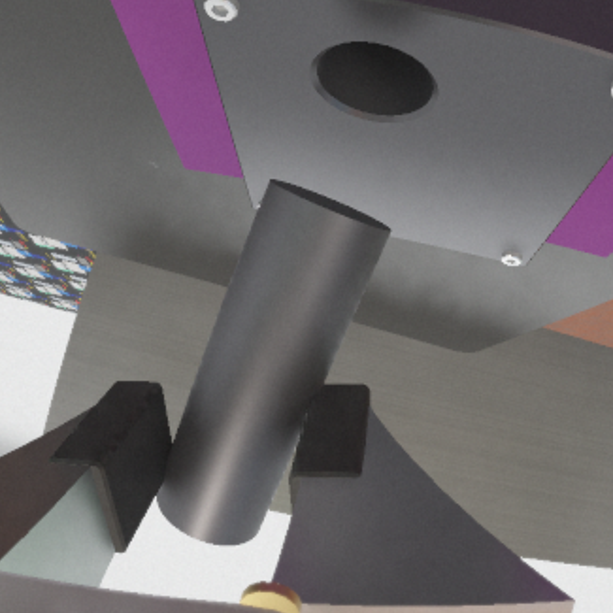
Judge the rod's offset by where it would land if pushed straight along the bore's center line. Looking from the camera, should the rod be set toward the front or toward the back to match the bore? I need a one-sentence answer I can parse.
It should be set toward the back.
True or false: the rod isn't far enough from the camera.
True
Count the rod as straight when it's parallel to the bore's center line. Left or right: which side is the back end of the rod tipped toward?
Left
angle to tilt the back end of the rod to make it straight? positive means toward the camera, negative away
+30°
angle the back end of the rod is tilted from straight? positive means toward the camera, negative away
-30°
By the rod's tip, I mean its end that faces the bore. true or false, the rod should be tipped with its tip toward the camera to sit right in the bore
false
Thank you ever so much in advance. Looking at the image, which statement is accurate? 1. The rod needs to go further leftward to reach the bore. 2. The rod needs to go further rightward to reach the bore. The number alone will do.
2
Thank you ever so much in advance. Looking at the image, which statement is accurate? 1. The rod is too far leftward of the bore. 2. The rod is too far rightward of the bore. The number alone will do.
1
